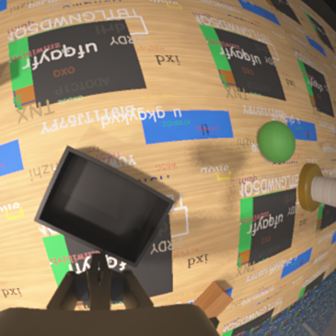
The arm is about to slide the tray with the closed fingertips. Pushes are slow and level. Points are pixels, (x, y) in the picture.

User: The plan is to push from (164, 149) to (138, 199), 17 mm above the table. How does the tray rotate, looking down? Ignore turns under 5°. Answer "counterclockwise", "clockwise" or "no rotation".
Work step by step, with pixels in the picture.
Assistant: In the picture, it goes mostly down.
The center of mass is at (103, 205).
The push's line passes right of the center of mass.
Pushing down, right of the center of mass, turns it clockwise.
Answer: clockwise
